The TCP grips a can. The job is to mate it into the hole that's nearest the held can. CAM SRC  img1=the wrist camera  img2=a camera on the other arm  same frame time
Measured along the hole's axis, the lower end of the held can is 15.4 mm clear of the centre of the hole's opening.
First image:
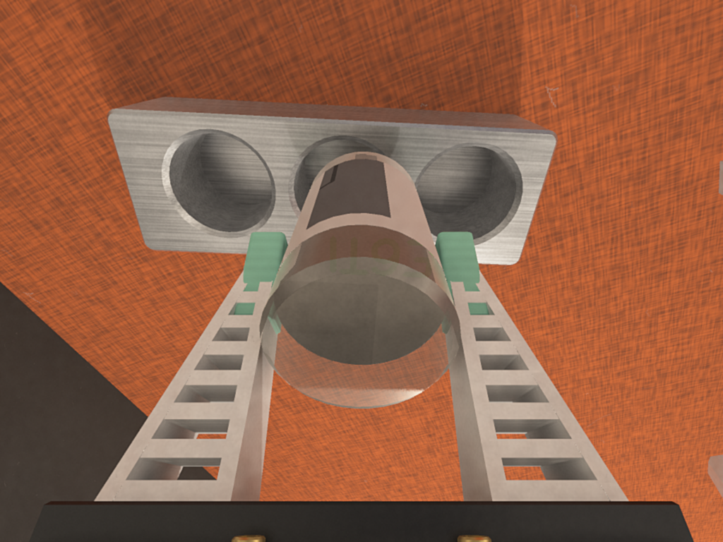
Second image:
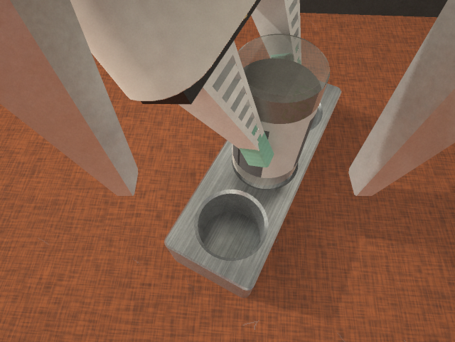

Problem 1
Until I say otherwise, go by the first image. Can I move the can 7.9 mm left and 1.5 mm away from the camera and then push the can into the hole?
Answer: Yes. It's already straight, so go ahead.
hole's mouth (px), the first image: (343, 193)
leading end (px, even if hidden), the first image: (363, 205)
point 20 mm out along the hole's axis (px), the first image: (341, 212)
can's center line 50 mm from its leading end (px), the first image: (361, 280)
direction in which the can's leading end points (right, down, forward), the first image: [0.01, -0.54, 0.84]
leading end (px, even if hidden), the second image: (264, 158)
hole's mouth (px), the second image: (264, 160)
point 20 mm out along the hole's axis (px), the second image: (268, 143)
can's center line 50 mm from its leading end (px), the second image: (274, 103)
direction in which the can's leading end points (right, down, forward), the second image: [0.02, 0.49, 0.87]
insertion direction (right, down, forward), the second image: [0.01, 0.48, 0.88]
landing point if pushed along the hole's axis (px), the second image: (261, 169)
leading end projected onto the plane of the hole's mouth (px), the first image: (363, 191)
